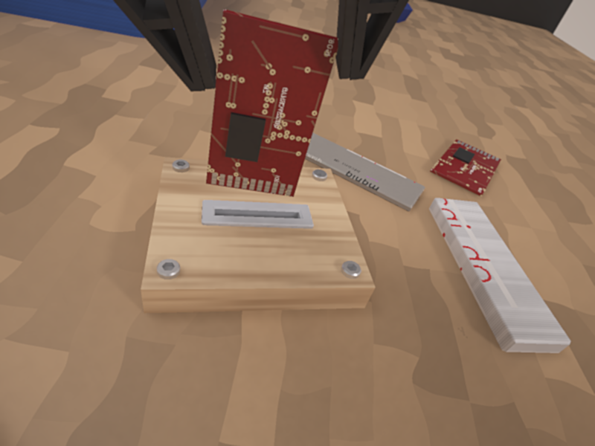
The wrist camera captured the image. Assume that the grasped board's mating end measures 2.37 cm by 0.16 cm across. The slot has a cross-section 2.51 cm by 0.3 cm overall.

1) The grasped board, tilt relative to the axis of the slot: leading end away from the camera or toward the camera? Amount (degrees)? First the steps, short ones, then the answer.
Leading end at (250, 189)
30 mm back along its center line: (272, 81)
If it were straight, that would be at (265, 80)
The difference has a component of 0.3 px away from the camera
At about 1.78 px/mm, that's 0.3 / 1.78 = 0.2 mm
Its top leans asin(0.2 / 30) = 0° that way
Answer: 0 degrees

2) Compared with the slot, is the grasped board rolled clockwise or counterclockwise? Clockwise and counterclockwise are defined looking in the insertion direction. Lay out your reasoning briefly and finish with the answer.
Across its leading end, its midline runs from (206, 182) to (293, 195)
Matched to the slot, that would run from (205, 184) to (292, 193)
So it's rolled about 5° clockwise
Answer: clockwise

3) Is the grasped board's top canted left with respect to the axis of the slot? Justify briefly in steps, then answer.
Leading end at (250, 189)
30 mm back along its center line: (272, 81)
If it were straight, that would be at (265, 80)
The difference has a component of 7.0 px right
At about 4.62 px/mm, that's 7.0 / 4.62 = 1.5 mm
Its top leans asin(1.5 / 30) = 3° that way, so its leading end points left
Answer: no

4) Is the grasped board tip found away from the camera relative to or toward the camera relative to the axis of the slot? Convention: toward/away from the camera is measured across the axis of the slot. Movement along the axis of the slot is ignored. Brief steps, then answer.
Leading end at (250, 189), slot at (258, 212)
Gap along the axis ≈ 9.6 mm
Pushed straight in, it lands at (247, 215)
Its miss has a component of 4.9 px toward the camera
Scale that way ≈ 2.26 px/mm
Offset = 4.9 / 2.26 = 2.2 mm
Answer: toward

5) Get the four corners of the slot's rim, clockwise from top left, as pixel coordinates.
(214, 207), (299, 210), (300, 217), (214, 213)

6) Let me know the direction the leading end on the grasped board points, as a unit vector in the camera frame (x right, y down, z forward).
[-0.24, 0.73, 0.64]

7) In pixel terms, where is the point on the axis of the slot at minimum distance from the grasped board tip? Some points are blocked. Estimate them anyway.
(262, 186)
